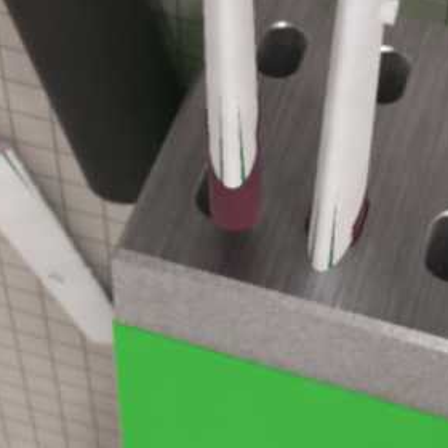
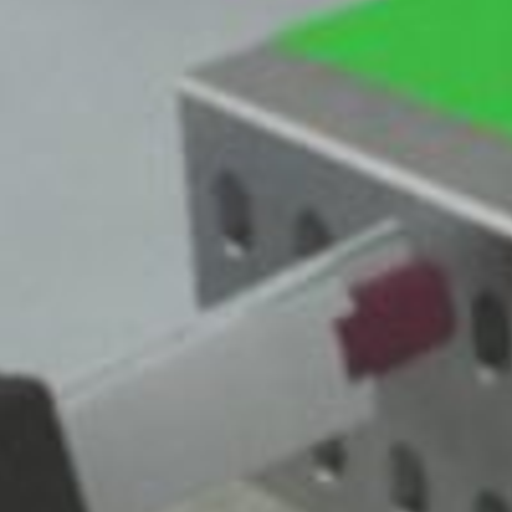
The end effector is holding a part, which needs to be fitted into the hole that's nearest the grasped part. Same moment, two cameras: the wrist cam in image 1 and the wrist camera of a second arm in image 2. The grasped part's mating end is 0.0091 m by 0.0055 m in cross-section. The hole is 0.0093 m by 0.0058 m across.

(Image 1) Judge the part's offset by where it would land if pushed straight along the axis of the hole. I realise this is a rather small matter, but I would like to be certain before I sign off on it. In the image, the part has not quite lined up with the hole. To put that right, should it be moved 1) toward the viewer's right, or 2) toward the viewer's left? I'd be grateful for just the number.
2
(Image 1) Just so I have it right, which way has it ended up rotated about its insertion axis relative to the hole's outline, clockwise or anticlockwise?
Anticlockwise
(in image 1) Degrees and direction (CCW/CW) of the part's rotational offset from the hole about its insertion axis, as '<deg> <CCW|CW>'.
17.2 CCW
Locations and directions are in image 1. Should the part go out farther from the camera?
Yes
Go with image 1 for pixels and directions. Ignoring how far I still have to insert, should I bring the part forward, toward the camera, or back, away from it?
I should bring it back.
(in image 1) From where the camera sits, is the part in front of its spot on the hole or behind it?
in front
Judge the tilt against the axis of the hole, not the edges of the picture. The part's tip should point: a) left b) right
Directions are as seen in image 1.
a
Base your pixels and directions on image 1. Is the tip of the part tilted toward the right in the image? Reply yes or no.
yes
